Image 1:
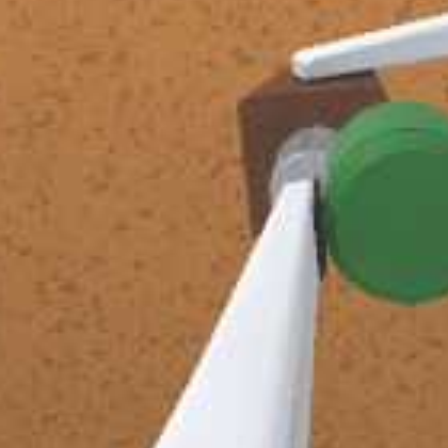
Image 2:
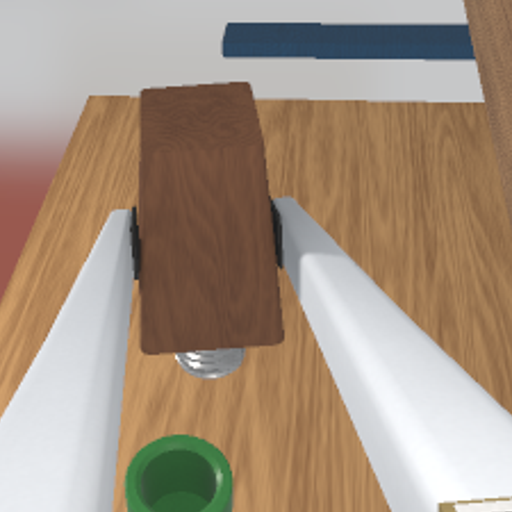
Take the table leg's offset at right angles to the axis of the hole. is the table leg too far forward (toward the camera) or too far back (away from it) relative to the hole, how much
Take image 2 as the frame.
too far back, 15.7 mm
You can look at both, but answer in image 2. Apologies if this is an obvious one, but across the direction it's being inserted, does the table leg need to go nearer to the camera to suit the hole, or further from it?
nearer
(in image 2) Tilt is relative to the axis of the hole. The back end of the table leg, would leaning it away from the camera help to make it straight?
Yes
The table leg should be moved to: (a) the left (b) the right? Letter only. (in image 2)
a
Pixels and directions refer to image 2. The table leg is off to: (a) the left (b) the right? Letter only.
b
